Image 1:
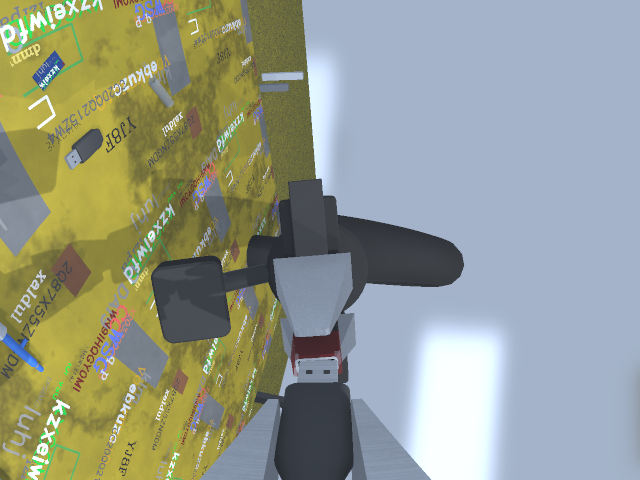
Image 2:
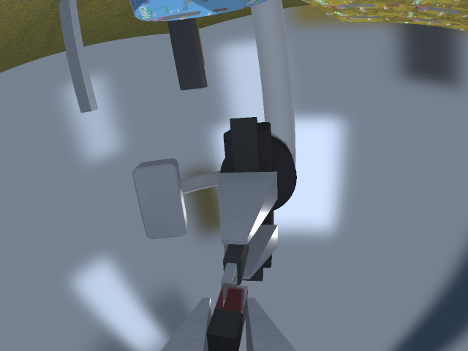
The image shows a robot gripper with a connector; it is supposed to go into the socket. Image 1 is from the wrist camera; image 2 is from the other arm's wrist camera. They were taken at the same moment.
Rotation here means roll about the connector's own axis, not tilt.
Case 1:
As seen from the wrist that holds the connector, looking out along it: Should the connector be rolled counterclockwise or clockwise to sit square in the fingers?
Clockwise
